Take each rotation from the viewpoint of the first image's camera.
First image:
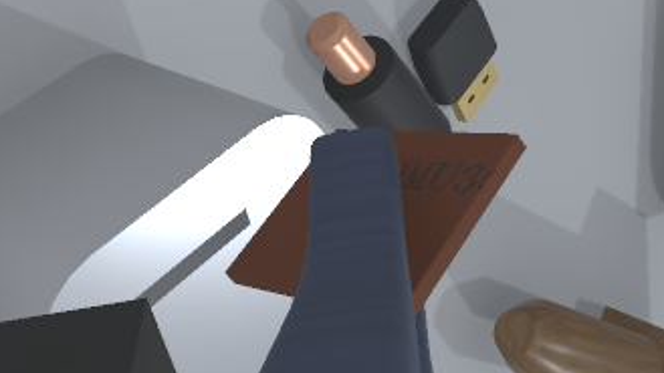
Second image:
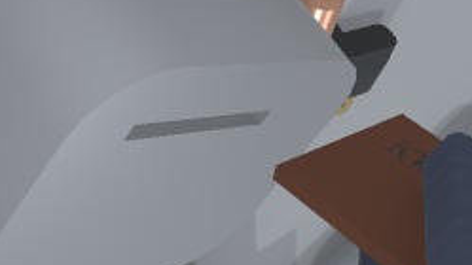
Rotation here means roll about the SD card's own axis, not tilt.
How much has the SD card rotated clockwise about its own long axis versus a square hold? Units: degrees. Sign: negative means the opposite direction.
-13
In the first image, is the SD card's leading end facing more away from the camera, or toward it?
Away
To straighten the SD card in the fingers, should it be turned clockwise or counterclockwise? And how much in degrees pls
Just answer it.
Clockwise, 13°
